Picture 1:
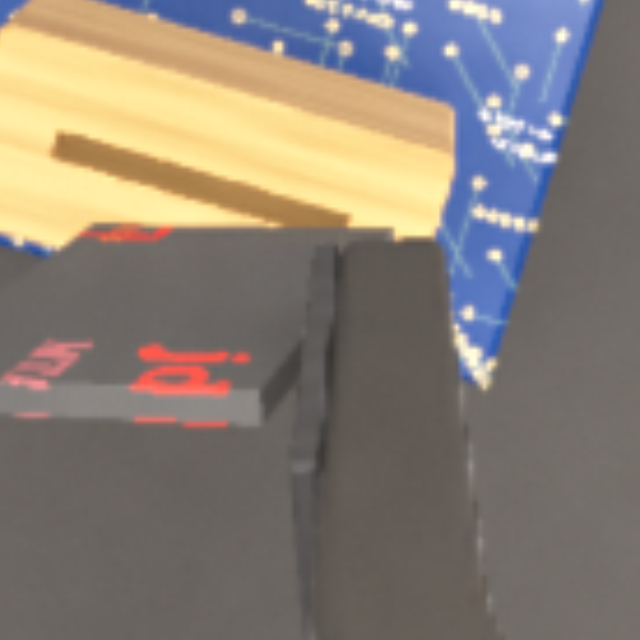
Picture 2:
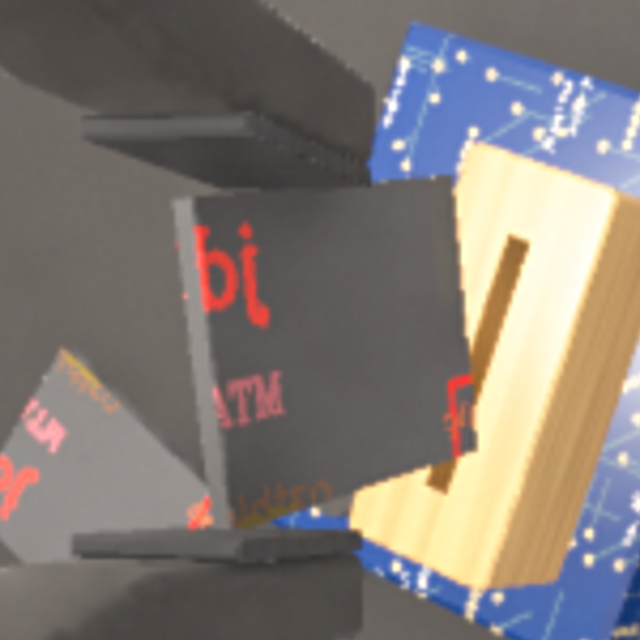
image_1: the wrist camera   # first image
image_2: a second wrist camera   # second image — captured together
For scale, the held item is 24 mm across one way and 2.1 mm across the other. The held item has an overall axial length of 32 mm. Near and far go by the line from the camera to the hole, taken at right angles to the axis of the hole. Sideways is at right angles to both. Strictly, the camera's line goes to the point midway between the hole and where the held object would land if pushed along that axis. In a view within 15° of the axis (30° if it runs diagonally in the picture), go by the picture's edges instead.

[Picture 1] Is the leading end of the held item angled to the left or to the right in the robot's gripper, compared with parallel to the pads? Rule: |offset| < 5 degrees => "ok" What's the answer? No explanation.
right

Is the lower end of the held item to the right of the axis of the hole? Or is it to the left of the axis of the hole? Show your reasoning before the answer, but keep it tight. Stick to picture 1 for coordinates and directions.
Leading end at (242, 238), hole at (199, 187)
Gap along the axis ≈ 6.6 mm
Pushed straight in, it lands at (251, 208)
Its miss has a component of 56.0 px to the right
Scale that way ≈ 12.52 px/mm
Offset = 56.0 / 12.52 = 4.5 mm
Final answer: right

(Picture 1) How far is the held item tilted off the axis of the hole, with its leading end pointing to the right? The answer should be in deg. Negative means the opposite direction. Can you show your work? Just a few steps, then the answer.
Leading end at (242, 238)
30 mm back along its center line: (81, 389)
If it were straight, that would be at (184, 419)
The difference has a component of 107.1 px to the left
At about 16.55 px/mm, that's 107.1 / 16.55 = 6.5 mm
Its back end leans asin(6.5 / 30) = 13° that way, so its leading end points to the right
Final answer: +13

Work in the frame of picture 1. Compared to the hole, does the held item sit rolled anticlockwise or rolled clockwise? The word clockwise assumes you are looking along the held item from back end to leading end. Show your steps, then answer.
Across its leading end, its midline runs from (241, 224) to (242, 252)
Matched to the hole, that would run from (246, 225) to (238, 251)
So it's rolled about 20° anticlockwise
Final answer: anticlockwise
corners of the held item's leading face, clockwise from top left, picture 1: (94, 222), (393, 227), (395, 255), (95, 249)
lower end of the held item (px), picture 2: (457, 314)
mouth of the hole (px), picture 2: (476, 366)
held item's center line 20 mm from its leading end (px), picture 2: (310, 345)
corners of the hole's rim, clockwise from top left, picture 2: (507, 234), (529, 242), (445, 495), (424, 486)
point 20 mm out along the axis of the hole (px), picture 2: (349, 350)
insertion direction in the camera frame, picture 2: [0.43, 0.02, 0.90]
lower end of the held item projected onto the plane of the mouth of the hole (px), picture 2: (495, 321)

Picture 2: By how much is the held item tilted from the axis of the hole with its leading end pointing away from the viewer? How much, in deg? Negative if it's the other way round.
-2

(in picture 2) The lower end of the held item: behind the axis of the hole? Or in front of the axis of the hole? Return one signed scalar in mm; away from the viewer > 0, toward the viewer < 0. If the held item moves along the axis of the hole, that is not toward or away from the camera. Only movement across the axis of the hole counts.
-1.3
